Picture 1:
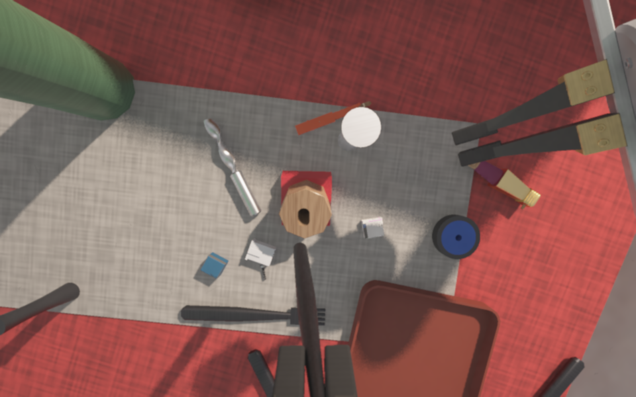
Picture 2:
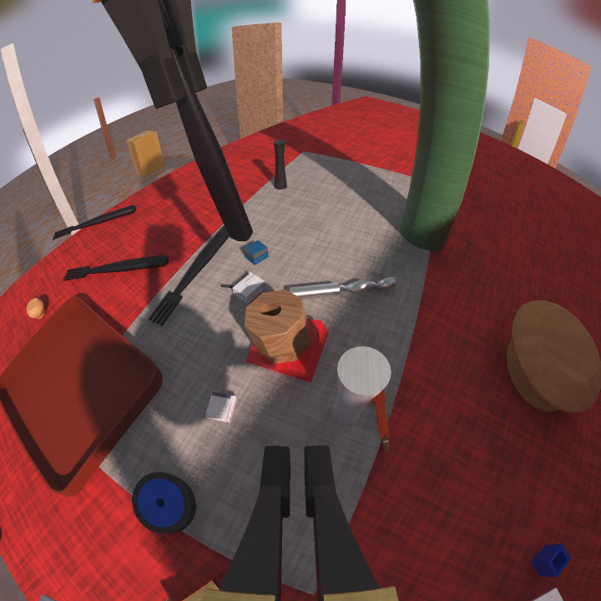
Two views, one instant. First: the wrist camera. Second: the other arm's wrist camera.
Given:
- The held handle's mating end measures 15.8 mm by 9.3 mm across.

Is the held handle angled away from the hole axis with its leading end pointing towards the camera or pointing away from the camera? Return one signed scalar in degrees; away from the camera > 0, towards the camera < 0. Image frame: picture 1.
2.3
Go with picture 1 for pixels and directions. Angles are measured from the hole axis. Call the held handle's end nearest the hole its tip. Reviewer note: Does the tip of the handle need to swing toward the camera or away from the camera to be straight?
The tip needs to swing 2.3° toward the camera.
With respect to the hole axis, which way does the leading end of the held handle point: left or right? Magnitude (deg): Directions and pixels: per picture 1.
left, 5.4°
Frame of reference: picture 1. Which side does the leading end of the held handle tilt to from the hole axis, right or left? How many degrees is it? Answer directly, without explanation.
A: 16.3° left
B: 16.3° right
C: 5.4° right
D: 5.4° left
D
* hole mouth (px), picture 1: (303,217)
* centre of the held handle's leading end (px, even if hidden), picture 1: (299,250)
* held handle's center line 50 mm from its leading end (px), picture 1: (304,291)
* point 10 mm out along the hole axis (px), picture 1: (303,221)
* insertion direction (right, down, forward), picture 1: [-0.02, -0.28, 0.96]
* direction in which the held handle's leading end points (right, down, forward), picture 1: [-0.11, -0.25, 0.96]
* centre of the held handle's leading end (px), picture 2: (243,238)
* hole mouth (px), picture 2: (270,309)
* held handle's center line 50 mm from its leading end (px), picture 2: (214,169)
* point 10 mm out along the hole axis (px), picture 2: (266,300)
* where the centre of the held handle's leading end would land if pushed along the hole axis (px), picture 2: (270,309)
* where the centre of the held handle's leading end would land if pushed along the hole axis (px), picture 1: (303,217)
